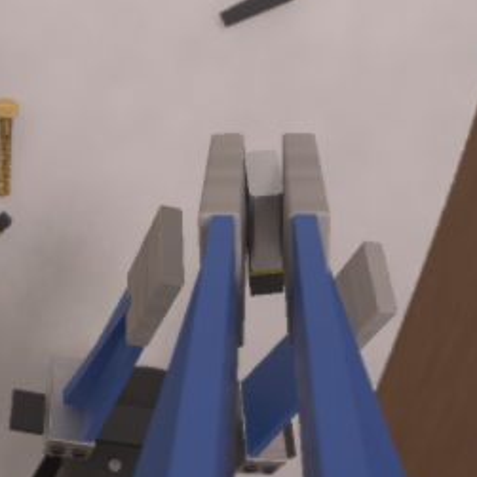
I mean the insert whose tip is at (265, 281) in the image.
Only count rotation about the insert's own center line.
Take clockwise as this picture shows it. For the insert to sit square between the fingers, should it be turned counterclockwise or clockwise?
clockwise
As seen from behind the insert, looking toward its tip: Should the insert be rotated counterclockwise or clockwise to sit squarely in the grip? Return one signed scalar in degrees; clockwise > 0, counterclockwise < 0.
+6.3
